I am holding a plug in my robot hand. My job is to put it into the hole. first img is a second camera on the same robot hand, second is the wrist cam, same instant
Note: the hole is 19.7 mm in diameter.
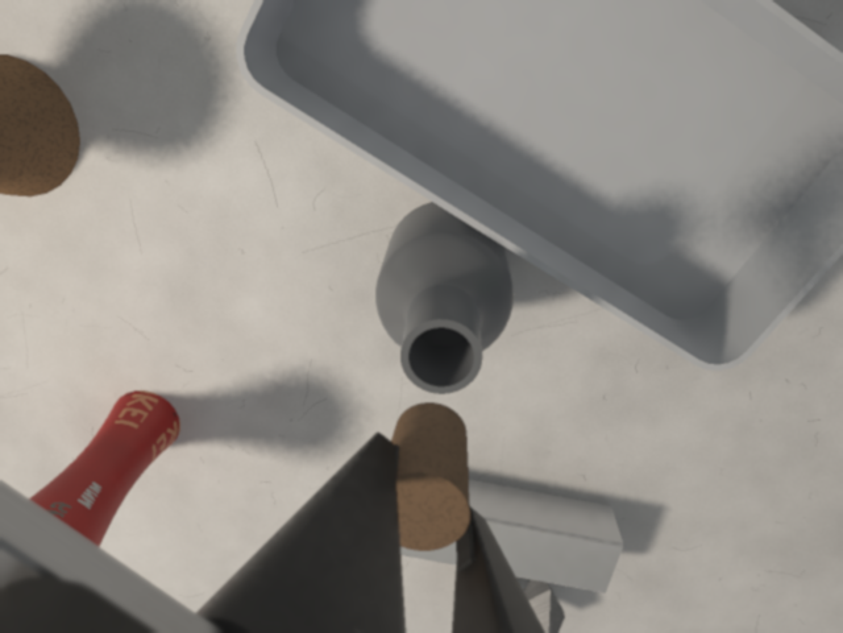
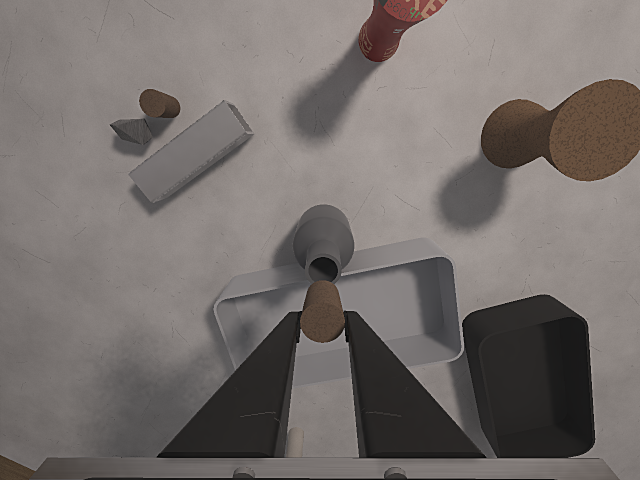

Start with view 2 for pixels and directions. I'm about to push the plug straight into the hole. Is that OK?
Not yet. Tilt the plug's back end 3.1 degrees away from the camera, pivoting on its tip. Move the plug 2.4 mm away from the camera. Then slide it straight in.

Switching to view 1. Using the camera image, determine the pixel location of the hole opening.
(441,357)

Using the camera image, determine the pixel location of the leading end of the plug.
(430,433)

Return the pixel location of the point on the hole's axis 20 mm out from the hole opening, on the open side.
(439,389)

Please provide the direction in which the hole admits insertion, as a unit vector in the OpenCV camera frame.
[0.05, -0.38, 0.93]

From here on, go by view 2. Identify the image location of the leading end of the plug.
(322,295)

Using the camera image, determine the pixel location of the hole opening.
(323,270)

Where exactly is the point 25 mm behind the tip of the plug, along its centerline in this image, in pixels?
(322,318)

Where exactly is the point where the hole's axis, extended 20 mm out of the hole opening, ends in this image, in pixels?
(323,283)

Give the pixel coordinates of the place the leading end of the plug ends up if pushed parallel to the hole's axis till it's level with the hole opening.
(323,267)

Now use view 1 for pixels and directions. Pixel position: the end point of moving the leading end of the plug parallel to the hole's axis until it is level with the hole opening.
(435,362)
